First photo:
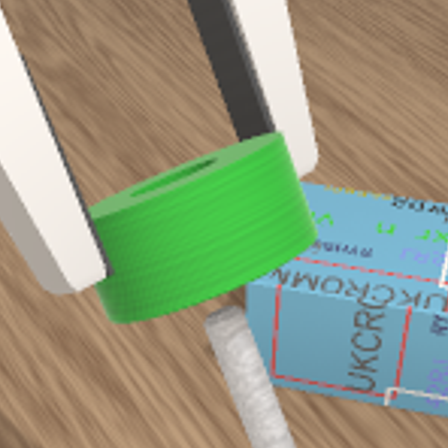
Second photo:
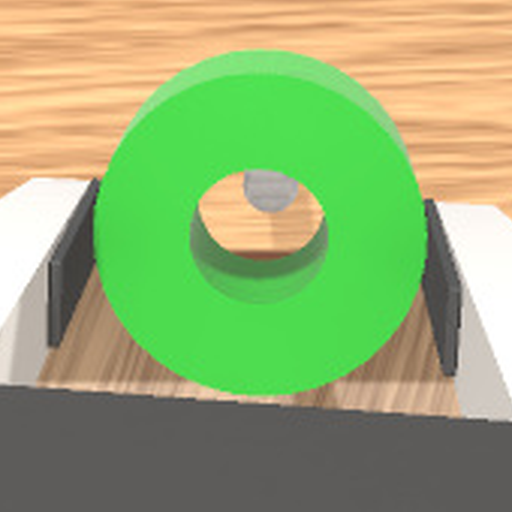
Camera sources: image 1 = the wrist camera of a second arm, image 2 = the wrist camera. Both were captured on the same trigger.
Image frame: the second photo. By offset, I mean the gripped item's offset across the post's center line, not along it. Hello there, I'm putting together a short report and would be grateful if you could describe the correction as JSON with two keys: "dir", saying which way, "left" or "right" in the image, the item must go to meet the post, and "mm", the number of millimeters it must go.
{"dir": "right", "mm": 0.9}

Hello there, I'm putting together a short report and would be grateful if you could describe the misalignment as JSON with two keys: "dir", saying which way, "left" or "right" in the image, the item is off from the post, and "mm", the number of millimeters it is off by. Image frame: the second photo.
{"dir": "left", "mm": 0.9}
